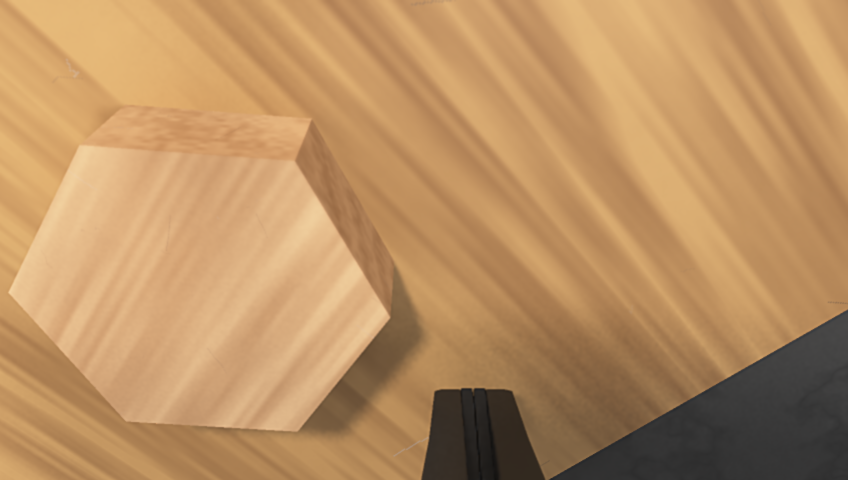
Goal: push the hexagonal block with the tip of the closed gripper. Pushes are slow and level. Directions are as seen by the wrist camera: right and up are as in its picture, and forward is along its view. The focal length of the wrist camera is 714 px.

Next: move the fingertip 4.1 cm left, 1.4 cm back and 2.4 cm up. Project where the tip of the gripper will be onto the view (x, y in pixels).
(260, 285)

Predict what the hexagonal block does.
It slides along with almost no turn.
